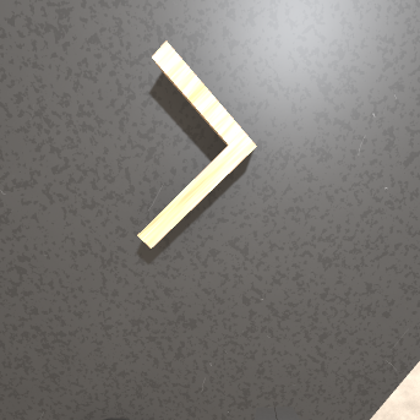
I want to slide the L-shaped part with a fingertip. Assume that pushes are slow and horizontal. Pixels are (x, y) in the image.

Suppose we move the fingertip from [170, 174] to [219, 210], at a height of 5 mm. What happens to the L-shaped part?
It slides, and turns counterclockwise by about 30° (seen from above).
